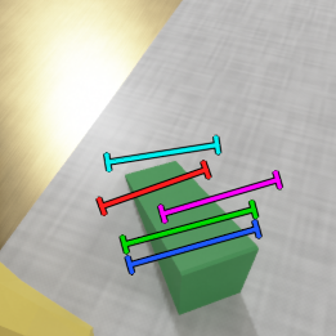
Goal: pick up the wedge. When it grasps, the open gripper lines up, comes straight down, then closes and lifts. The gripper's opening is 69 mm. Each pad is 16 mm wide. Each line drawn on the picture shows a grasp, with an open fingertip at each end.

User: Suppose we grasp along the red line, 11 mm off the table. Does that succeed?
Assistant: Yes
